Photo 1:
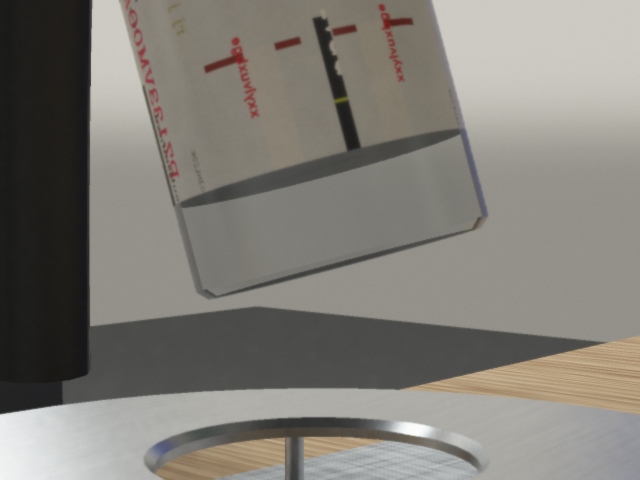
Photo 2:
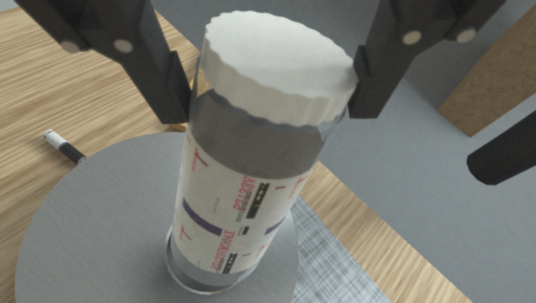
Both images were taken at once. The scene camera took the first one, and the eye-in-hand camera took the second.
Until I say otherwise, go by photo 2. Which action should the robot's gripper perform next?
Swing the gripped jar's rear end 4 degrees left and 15 degrees toward the bottom of the picture, pivoting on its lower end. Move the gripped jar 0.0026 m left and 0.0058 m toward the top of the picture. Then guide it straight in.
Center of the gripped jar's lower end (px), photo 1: [344, 263]
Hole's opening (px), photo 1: [317, 452]
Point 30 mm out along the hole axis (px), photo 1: [317, 307]
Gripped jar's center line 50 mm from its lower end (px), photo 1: [282, 29]
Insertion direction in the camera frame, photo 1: [0.00, 1.00, 0.05]
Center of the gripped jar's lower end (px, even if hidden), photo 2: [218, 241]
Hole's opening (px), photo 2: [210, 245]
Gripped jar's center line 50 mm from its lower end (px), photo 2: [232, 198]
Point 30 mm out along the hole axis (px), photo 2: [213, 235]
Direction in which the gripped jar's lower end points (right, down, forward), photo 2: [-0.28, 0.68, 0.67]
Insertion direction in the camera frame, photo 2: [-0.22, 0.49, 0.84]
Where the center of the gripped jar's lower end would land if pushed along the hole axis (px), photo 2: [213, 253]
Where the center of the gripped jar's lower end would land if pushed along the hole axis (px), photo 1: [344, 449]
